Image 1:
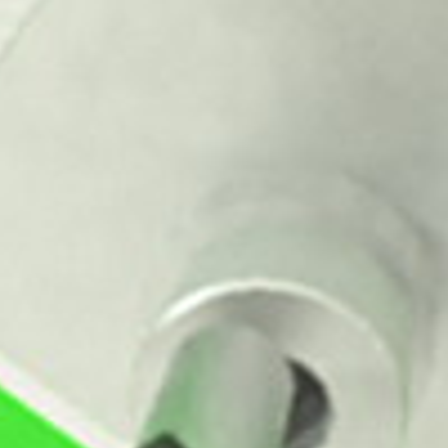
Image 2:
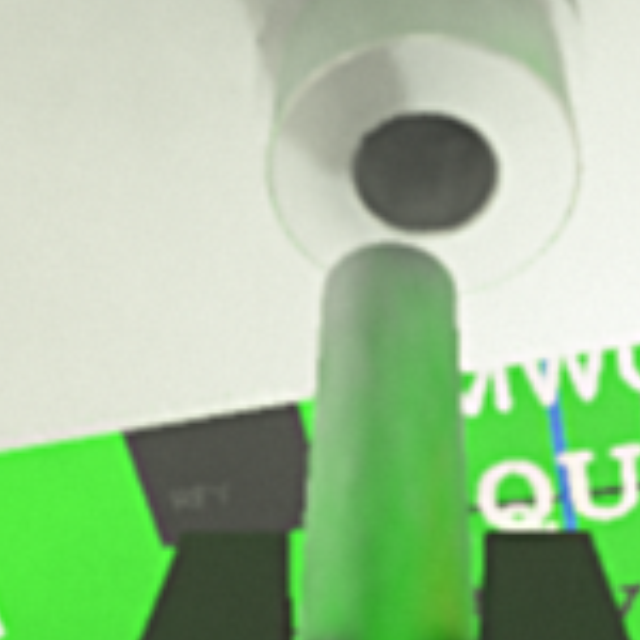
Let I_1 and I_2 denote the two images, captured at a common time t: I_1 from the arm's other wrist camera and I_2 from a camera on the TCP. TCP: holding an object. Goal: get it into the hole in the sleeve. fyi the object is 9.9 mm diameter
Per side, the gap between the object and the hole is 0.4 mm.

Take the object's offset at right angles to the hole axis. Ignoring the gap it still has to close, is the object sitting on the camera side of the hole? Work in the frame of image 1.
Yes
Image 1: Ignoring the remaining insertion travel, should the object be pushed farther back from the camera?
Yes.
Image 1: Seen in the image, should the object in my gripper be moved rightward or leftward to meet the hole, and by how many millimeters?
Rightward, 3.4 mm
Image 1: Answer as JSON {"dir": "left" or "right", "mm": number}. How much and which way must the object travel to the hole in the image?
{"dir": "right", "mm": 3.4}
